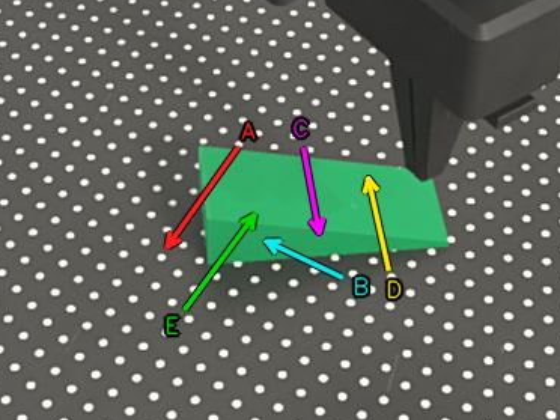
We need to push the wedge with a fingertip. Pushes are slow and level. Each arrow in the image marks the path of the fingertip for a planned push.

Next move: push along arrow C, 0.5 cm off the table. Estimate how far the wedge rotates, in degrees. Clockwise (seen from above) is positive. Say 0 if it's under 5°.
43
